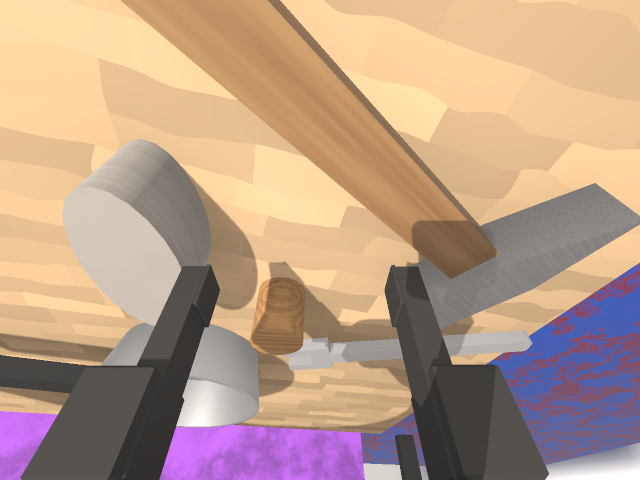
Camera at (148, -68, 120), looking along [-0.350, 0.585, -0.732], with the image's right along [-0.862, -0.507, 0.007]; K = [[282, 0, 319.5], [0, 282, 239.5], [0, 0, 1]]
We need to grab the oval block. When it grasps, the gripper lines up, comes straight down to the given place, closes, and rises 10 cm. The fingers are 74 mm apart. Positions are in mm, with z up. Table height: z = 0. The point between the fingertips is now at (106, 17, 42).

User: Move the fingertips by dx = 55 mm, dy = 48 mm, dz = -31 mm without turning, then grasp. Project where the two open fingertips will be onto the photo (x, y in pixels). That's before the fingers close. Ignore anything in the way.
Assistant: (104, 249) and (240, 250)

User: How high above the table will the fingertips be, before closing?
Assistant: 11 mm

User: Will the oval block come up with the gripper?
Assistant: Yes.

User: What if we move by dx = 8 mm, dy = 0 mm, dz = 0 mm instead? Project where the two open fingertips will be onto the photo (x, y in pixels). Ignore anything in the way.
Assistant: (198, 271) and (373, 272)

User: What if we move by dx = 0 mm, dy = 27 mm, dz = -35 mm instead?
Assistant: (218, 255) and (346, 256)

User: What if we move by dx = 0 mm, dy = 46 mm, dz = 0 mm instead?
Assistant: (190, 325) and (331, 325)

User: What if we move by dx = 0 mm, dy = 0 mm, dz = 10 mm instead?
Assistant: (209, 296) and (391, 296)
